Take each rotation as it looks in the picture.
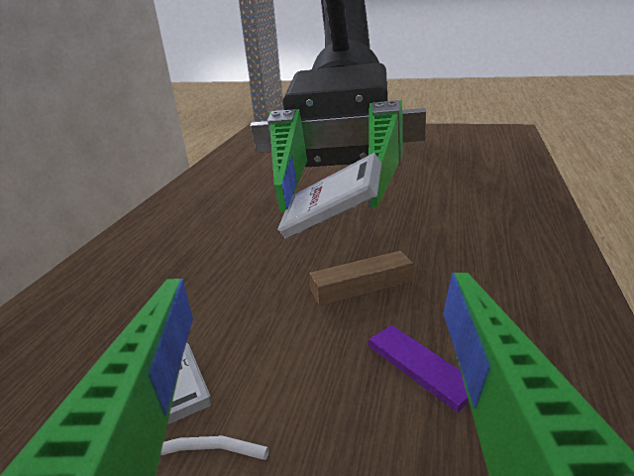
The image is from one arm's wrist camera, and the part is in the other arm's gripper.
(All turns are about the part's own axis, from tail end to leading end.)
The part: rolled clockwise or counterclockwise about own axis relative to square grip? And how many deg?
28° counterclockwise
